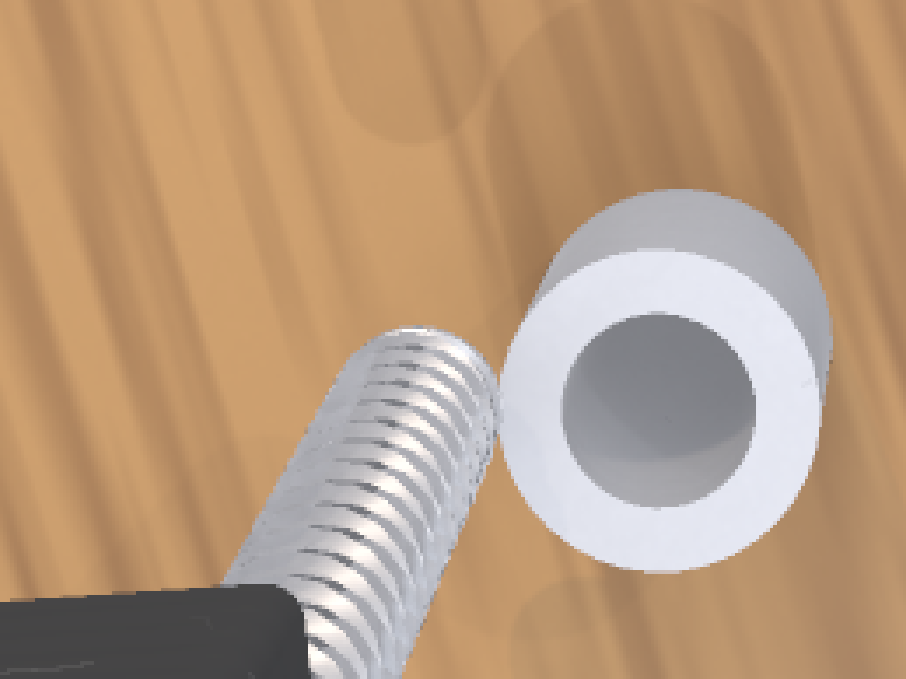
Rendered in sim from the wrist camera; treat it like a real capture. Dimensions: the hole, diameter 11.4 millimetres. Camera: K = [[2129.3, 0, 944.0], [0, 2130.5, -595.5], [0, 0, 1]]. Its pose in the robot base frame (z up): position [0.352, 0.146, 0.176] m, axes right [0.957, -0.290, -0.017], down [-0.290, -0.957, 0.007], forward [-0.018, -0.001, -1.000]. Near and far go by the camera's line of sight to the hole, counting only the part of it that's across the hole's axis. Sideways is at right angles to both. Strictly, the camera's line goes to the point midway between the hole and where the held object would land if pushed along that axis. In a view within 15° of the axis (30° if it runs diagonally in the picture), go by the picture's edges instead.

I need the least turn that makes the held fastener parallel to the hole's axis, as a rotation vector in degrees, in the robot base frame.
[-3, 1, 0]
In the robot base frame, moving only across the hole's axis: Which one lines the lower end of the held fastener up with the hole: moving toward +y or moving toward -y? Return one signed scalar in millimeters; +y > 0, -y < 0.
-5
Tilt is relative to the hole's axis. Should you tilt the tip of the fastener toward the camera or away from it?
away
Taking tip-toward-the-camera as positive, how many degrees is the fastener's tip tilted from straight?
3 degrees
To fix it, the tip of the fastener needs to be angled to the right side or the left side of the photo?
It needs to be angled to the right side.
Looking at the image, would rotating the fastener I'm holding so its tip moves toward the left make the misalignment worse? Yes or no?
Yes
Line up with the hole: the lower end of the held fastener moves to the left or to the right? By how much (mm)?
right, 13 mm
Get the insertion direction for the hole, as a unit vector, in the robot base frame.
[0.00, 0.00, -1.00]
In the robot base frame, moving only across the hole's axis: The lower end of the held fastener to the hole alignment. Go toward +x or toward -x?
+x
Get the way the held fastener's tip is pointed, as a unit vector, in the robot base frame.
[0.01, 0.06, -1.00]
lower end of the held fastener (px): (420, 404)
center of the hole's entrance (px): (658, 411)
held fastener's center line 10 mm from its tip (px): (371, 506)
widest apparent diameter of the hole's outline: 196 px
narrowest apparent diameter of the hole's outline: 192 px
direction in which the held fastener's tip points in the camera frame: [0.01, -0.07, 1.00]
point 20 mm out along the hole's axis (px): (596, 606)
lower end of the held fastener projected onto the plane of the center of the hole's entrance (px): (431, 384)
